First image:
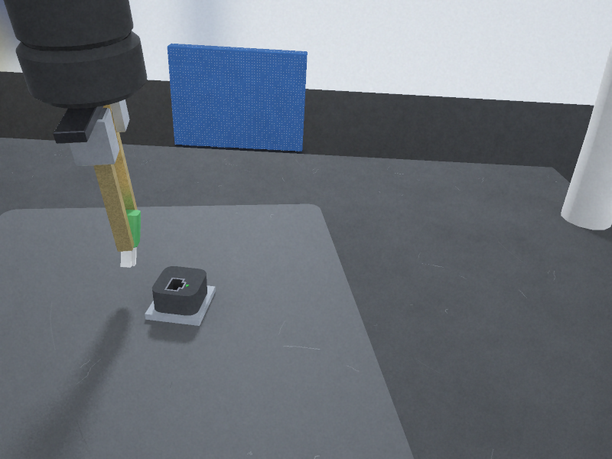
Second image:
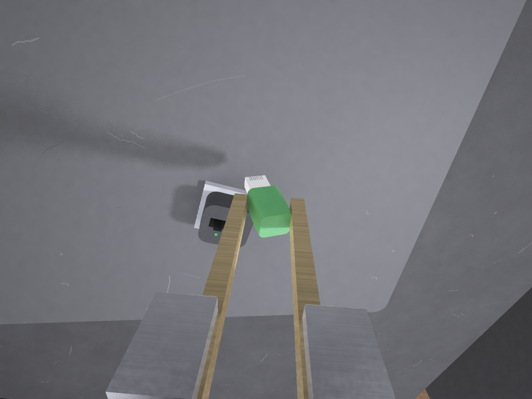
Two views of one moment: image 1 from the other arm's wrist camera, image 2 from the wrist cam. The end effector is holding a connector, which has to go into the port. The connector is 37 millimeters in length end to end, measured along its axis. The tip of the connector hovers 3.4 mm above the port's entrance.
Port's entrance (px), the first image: x=174, y=284
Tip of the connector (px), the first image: x=127, y=264
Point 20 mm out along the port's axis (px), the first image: x=172, y=259
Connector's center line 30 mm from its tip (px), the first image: x=128, y=222
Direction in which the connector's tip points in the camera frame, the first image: [-0.13, 0.96, 0.26]
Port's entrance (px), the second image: x=219, y=224
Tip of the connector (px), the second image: x=254, y=180
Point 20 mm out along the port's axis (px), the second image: x=216, y=245
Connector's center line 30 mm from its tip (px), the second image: x=271, y=215
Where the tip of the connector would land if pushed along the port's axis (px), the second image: x=254, y=178
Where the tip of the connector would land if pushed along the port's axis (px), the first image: x=127, y=268
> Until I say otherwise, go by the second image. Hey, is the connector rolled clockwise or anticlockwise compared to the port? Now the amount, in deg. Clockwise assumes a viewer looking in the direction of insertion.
Anticlockwise, 15 degrees
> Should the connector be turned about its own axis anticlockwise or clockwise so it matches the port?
Clockwise
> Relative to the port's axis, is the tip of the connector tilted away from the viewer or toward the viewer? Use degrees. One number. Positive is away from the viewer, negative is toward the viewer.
-6
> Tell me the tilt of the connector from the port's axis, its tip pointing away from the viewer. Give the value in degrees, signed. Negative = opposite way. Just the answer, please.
-6
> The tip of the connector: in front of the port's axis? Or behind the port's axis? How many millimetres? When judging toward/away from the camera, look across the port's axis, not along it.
In front, 34 mm
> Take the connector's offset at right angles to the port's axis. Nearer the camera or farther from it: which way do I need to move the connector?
Farther from it.
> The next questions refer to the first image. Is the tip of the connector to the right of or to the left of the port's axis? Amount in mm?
Left, 29 mm
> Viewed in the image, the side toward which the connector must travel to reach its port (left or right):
Right
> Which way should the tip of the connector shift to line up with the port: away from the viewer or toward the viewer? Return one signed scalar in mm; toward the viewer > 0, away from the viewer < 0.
27
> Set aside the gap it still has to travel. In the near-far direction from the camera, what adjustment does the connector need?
Move it nearer the camera.
